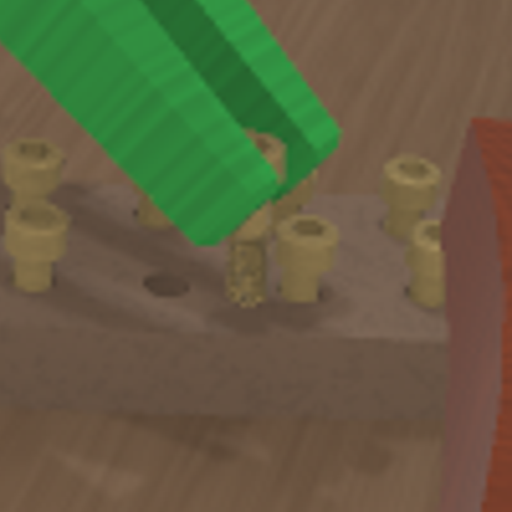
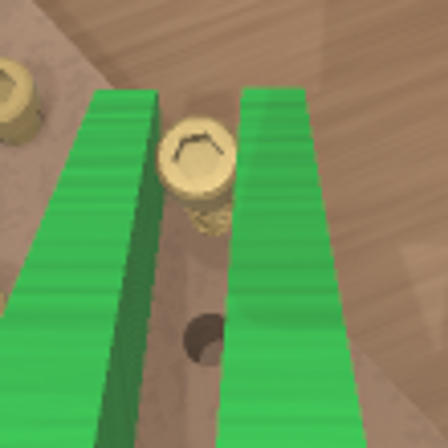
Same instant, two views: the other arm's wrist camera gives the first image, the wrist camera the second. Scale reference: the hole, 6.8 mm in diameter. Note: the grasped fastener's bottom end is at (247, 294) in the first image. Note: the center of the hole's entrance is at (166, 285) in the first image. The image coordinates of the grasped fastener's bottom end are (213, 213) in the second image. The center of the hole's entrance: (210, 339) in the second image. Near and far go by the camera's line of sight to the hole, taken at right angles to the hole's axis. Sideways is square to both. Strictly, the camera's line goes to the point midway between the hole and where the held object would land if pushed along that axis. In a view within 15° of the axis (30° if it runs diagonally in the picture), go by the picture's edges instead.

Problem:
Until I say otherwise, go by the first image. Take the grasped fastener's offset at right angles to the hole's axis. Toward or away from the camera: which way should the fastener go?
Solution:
Away from the camera
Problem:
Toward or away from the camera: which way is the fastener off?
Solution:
Toward the camera
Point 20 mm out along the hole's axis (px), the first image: (181, 168)
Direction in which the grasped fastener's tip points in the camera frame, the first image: [0.01, 0.95, 0.30]
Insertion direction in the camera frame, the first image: [-0.10, 0.95, 0.31]
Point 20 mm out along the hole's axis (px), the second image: (185, 294)
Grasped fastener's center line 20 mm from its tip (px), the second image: (200, 167)
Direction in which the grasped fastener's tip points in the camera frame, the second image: [0.01, 0.31, 0.95]
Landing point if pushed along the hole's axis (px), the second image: (219, 228)
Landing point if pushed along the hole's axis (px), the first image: (242, 326)
